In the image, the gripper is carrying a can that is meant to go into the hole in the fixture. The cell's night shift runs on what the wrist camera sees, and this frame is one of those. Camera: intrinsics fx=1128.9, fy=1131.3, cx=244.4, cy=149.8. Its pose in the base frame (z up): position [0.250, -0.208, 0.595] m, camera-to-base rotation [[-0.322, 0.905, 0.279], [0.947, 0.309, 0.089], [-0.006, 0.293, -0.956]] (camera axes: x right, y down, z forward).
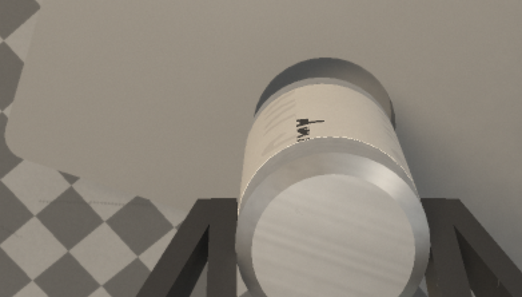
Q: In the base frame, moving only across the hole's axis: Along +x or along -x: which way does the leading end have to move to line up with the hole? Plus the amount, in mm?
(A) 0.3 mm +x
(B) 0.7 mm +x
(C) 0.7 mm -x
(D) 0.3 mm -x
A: B
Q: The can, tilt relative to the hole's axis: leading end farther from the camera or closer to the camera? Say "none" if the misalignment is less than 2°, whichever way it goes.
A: none
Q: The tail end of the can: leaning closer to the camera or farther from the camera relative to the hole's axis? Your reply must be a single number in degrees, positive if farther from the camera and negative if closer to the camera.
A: -1.4
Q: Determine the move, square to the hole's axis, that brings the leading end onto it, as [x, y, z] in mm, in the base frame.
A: [0.7, 1.9, 0.0]
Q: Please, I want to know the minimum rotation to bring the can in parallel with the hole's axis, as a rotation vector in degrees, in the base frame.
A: [-2, 1, 0]
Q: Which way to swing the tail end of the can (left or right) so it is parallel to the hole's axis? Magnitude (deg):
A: Right, 1.2°
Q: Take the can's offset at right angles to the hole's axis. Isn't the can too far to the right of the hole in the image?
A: No
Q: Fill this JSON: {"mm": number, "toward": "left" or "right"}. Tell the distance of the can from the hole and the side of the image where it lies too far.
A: {"mm": 1.3, "toward": "left"}
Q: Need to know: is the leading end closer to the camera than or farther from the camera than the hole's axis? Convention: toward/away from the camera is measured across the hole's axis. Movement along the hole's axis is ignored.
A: Closer
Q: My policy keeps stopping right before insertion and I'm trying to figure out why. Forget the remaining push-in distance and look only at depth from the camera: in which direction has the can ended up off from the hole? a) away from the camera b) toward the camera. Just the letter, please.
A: b
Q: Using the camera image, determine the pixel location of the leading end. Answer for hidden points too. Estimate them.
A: (320, 147)
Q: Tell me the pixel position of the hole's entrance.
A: (324, 127)
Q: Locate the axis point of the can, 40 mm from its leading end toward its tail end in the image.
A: (331, 237)
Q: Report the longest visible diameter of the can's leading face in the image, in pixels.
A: 123 px
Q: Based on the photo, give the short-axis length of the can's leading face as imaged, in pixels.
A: 118 px
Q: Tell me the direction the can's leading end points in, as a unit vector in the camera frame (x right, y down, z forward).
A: [0.03, -0.27, 0.96]
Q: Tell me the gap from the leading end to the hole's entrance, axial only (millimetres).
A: 16.0 mm
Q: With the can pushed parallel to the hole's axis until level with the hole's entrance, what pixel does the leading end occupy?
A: (314, 120)
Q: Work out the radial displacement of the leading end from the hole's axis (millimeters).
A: 2.1 mm
